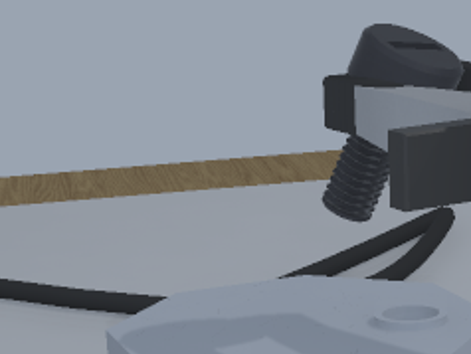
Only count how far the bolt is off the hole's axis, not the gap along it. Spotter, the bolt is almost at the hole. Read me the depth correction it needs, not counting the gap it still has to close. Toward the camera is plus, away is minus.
+4.1 mm
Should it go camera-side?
Yes.
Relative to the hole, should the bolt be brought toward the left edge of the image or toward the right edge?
It should be brought toward the right edge.
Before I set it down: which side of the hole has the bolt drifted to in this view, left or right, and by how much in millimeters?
Left, 13.5 millimeters
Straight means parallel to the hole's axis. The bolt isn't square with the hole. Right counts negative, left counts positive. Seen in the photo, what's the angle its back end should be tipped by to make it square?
24°
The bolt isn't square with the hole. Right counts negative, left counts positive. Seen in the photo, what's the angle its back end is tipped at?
-24°
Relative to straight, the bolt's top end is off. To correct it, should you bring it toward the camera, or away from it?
away
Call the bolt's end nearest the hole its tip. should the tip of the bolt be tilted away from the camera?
no
